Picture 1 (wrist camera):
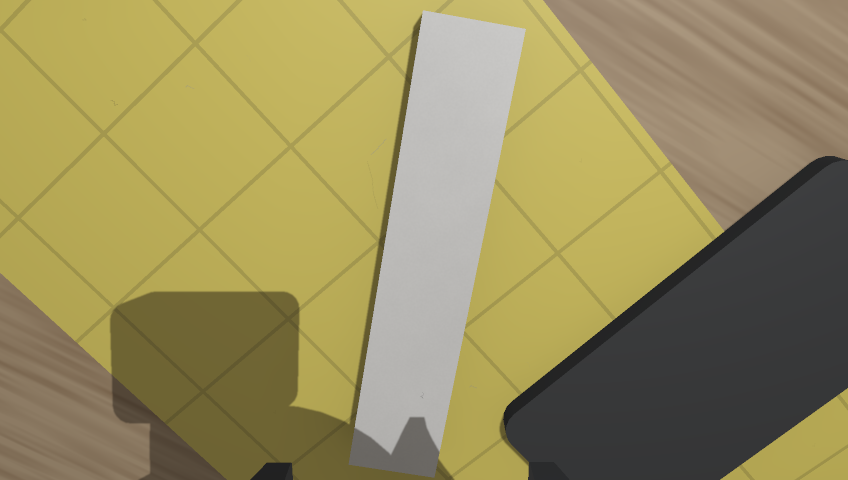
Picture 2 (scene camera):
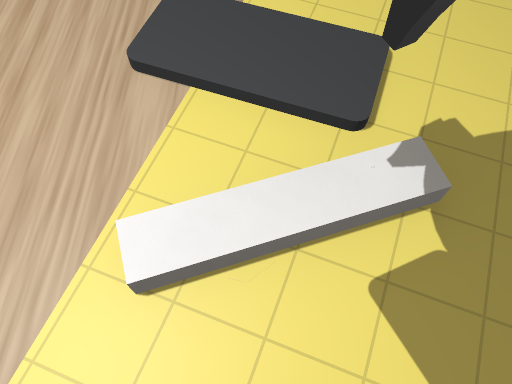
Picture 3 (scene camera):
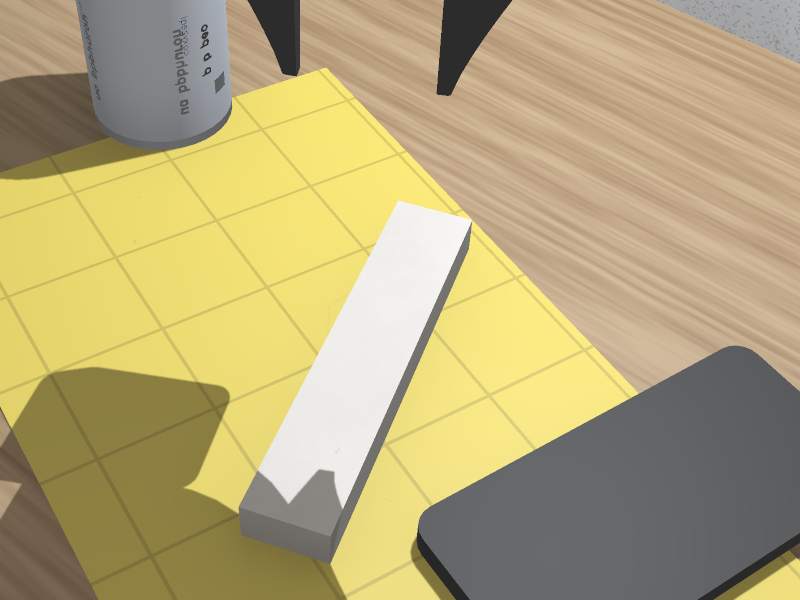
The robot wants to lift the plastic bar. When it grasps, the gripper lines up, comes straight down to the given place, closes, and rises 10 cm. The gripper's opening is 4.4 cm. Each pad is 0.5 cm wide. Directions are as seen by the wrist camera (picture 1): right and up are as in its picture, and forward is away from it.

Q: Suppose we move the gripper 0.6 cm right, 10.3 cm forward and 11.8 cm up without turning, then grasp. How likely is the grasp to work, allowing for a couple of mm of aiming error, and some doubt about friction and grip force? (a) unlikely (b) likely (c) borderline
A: a
